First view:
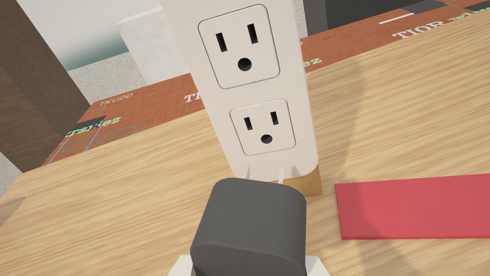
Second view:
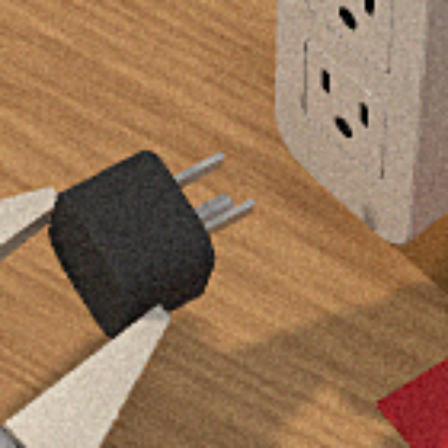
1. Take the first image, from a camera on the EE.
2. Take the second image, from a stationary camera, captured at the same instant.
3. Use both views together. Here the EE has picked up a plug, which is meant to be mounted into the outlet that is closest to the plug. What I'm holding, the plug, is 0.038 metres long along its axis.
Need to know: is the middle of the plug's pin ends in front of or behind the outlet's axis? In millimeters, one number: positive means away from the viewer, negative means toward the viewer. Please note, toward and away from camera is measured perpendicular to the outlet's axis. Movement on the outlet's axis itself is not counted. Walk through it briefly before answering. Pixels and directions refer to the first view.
The first view: tip at [264, 179], outlet at [263, 129]
The second view: tip at [233, 191], outlet at [344, 111]
Let g be the gap along the axis, d the offset away from the first view's camera, and s the offset to the right in the first view
s ≈ 0.0 mm
In the first view it looks 19.3 mm out along the axis: 0.58 g + 0.82 d = 19.3
In the second view it looks 30.3 mm out along the axis: 0.91 g + 0.41 d - 0.11 s = 30.3
Solving: g = 33.3 mm, d = 0.0 mm
So: 0.0

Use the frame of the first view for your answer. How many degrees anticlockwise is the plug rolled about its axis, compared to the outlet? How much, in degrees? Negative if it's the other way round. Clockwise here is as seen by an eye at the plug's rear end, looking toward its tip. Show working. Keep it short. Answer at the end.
Across its tip, its midline runs from [246, 177] to [282, 182]
Matched to the outlet, that would run from [246, 180] to [282, 178]
So it's rolled about 15° clockwise
So: -15

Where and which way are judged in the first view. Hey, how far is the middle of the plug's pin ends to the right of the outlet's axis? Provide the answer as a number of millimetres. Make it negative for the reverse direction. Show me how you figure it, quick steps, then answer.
Tip at [264, 179], outlet at [263, 129]
Gap along the axis ≈ 33.4 mm
Pushed straight in, it lands at [263, 129]
Its miss has a component of 0.0 px to the left
Scale that way ≈ 2.07 px/mm
Offset = 0.0 / 2.07 = 0.0 mm
So: 0.0

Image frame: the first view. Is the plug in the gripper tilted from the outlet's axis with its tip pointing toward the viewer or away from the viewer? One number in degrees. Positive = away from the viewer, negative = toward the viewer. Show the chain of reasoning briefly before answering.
Tip at [264, 179]
30 mm back along its center line: [250, 253]
If it were straight, that would be at [264, 253]
The difference has a component of 1.2 px away from the viewer
At about 1.81 px/mm, that's 1.2 / 1.81 = 0.7 mm
Its rear end leans asin(0.7 / 30) = 1° that way, so its tip points toward the viewer
So: -1

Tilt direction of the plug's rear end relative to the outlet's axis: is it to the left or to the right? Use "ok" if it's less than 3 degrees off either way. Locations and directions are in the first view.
left
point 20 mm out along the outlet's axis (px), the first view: [264, 156]
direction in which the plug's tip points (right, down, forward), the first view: [0.19, -0.62, 0.76]
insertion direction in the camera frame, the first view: [0.05, -0.60, 0.80]
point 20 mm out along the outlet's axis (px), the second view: [278, 158]
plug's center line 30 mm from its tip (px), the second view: [118, 252]
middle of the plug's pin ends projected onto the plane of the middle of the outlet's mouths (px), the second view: [344, 111]
